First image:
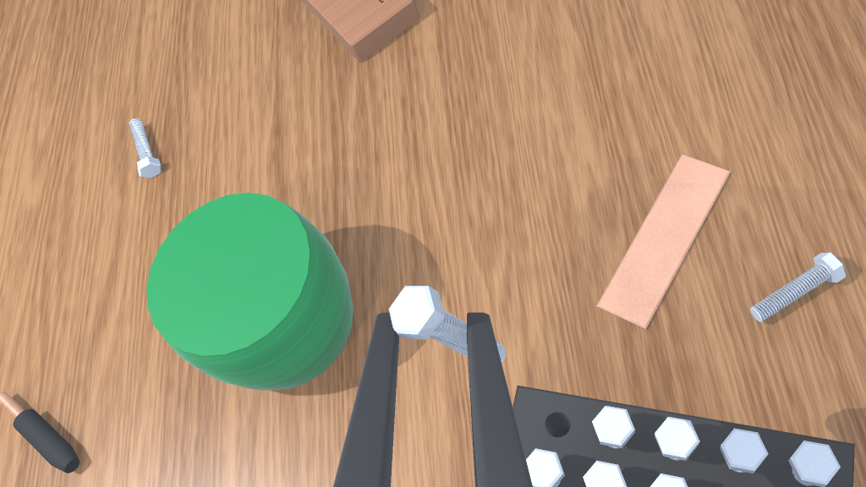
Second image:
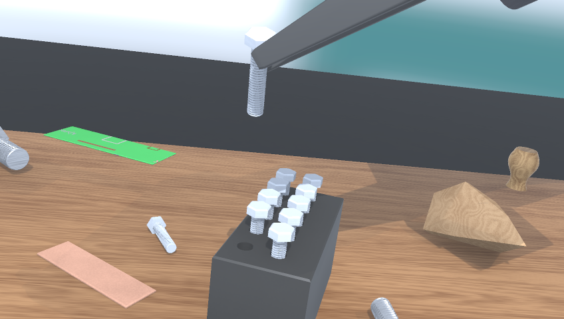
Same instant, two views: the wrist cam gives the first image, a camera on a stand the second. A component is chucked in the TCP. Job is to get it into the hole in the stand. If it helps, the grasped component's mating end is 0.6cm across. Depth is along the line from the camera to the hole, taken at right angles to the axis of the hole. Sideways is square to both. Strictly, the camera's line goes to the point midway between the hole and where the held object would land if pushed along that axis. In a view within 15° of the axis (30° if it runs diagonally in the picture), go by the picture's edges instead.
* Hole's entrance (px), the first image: [557, 424]
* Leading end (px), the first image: [494, 355]
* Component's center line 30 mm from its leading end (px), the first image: [412, 310]
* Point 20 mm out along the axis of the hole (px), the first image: [548, 406]
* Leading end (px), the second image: [255, 112]
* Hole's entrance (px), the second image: [245, 246]
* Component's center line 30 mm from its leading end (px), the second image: [261, 35]
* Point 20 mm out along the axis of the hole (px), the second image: [250, 201]
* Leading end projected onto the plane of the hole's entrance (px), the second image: [239, 254]
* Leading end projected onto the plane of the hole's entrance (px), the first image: [532, 420]
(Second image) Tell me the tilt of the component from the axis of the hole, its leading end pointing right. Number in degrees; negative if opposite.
1.2
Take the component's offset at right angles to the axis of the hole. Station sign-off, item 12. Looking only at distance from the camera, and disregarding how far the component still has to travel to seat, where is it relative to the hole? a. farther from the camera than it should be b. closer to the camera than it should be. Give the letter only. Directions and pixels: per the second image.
b
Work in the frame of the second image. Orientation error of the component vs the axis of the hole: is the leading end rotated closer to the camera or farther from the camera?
Farther
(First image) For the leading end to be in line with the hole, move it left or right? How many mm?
Right, 5.5 mm
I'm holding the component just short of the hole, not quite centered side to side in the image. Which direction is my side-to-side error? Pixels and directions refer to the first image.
Leftward.
